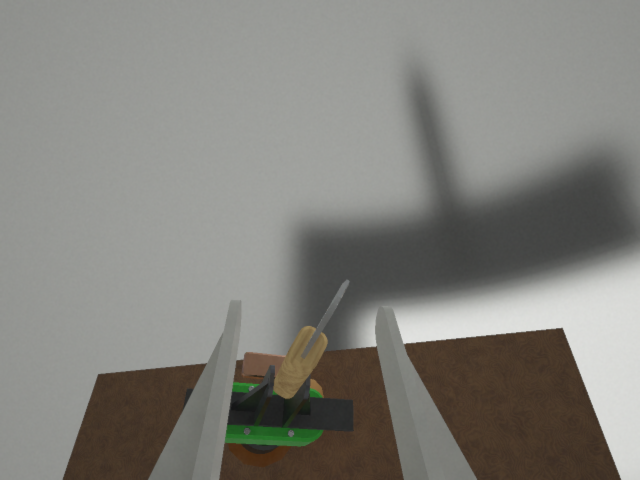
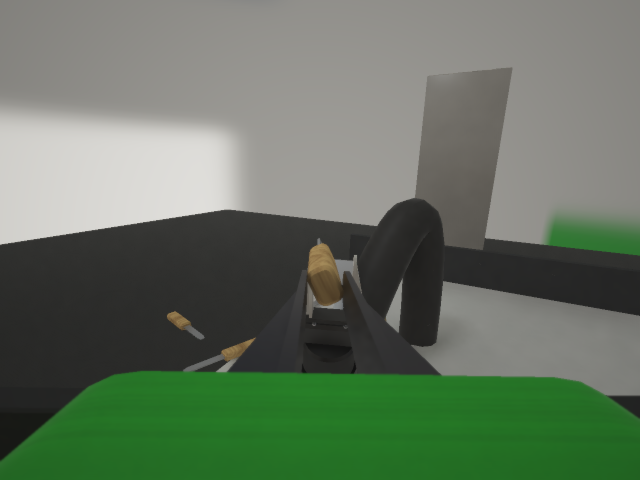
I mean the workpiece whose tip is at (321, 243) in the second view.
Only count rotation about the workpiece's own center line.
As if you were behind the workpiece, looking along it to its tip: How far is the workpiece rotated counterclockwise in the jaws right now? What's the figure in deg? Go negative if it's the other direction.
+26.3
